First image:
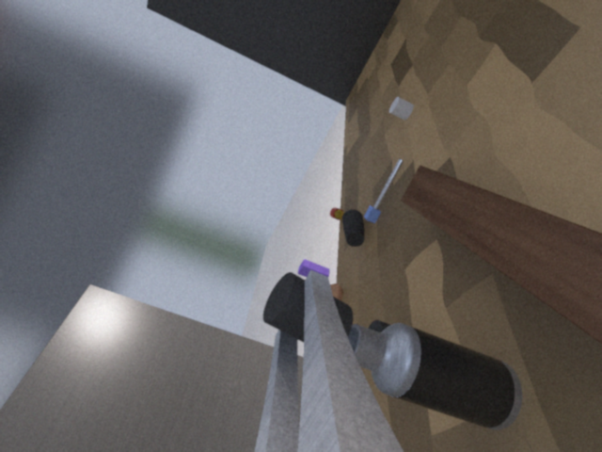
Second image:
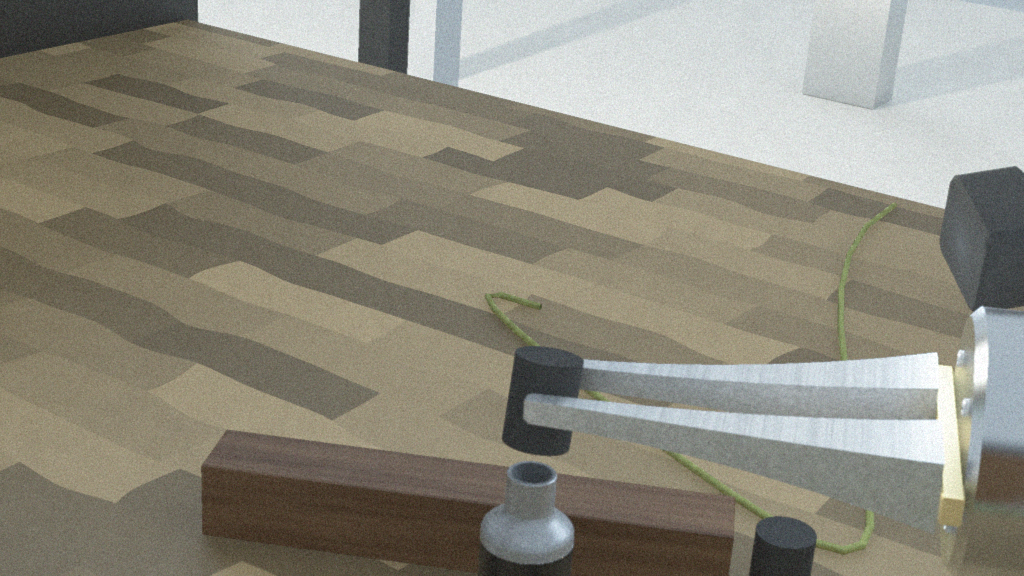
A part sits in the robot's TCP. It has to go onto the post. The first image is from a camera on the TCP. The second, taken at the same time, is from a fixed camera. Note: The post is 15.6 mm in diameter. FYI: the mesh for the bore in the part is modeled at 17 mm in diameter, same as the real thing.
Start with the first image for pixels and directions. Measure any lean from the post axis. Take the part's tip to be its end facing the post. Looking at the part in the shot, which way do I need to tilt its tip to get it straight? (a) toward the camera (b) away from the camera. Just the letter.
a

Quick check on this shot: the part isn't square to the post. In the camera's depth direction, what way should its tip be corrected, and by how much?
Toward the camera, 8°

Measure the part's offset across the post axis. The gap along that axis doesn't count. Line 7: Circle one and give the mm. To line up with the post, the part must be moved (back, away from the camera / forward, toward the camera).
Back, away from the camera, 1.8 mm

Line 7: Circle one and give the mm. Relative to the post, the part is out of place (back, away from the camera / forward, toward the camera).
Forward, toward the camera, 1.8 mm

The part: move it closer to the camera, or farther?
Farther

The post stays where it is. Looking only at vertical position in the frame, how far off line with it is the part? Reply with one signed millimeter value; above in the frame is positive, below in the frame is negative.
+3.3 mm

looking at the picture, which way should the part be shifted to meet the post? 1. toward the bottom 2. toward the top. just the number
1

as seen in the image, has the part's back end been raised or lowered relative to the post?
it's been raised.

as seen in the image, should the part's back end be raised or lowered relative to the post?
it should be lowered.
